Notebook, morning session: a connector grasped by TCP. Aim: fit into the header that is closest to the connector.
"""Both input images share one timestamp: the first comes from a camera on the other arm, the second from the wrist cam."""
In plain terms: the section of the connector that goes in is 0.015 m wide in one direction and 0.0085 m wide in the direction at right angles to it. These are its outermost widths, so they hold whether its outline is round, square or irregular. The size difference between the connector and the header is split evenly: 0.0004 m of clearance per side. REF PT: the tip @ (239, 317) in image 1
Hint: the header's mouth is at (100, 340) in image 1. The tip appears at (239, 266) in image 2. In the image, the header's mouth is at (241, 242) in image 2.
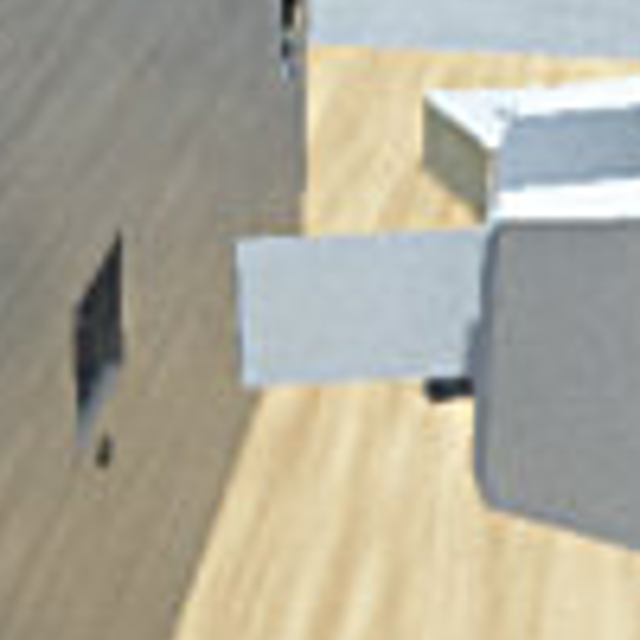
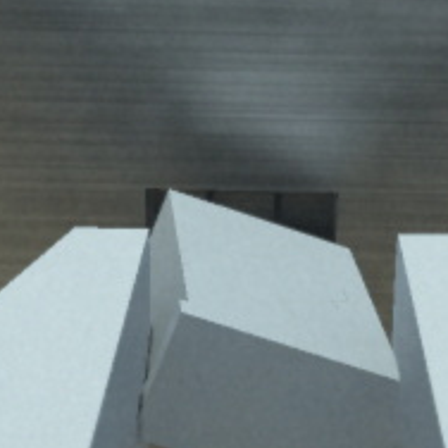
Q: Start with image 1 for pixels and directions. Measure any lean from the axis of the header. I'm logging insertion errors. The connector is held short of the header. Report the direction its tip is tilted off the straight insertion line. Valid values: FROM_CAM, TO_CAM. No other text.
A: TO_CAM

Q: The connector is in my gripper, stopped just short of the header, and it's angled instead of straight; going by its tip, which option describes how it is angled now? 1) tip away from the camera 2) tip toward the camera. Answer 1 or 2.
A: 2

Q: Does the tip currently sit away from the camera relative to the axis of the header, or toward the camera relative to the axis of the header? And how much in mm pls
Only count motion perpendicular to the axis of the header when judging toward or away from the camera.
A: toward, 1 mm

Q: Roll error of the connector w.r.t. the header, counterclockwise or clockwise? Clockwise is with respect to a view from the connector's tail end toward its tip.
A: clockwise

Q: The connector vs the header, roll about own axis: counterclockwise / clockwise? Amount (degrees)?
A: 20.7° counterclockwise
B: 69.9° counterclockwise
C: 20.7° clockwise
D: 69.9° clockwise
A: C

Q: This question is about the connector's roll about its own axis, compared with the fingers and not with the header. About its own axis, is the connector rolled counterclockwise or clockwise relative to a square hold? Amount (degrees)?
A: clockwise, 20.5°

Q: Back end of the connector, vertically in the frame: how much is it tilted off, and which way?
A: 6.1°, up
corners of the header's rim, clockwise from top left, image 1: (121, 228), (123, 366), (77, 458), (73, 311)
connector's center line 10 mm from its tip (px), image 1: (403, 309)
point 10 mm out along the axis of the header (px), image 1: (260, 350)
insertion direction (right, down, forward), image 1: [-0.99, -0.07, 0.09]
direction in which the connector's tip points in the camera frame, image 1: [-1.00, 0.05, 0.01]
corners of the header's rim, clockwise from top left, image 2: (145, 188), (338, 192), (334, 294), (145, 290)
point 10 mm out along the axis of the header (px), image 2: (237, 297)
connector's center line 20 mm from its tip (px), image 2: (268, 382)
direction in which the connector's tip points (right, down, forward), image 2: [-0.15, -0.23, 0.96]
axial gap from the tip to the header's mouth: 9 mm
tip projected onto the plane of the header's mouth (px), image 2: (242, 220)
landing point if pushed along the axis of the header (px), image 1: (99, 308)
